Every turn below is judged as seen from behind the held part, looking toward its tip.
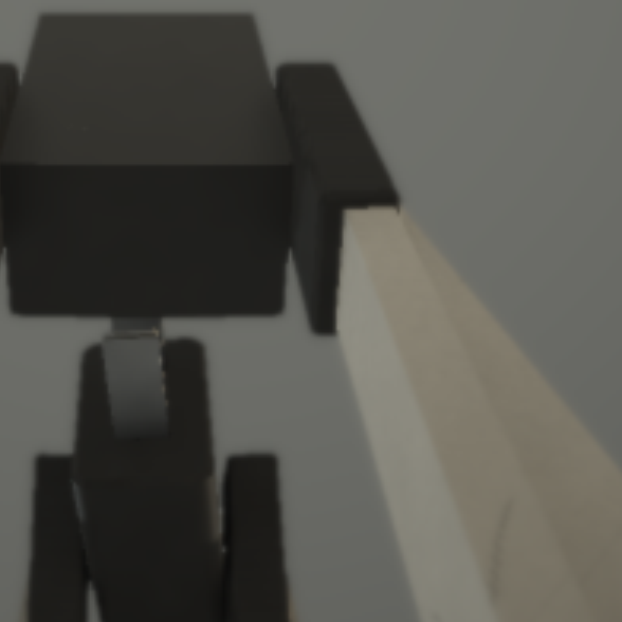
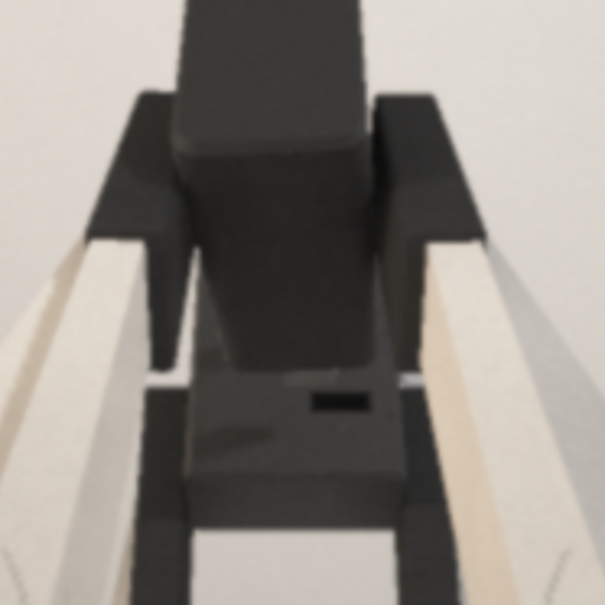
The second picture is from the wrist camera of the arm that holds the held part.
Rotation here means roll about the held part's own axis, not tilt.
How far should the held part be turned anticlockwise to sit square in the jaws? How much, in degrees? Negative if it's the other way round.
0
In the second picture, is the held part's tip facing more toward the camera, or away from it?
away
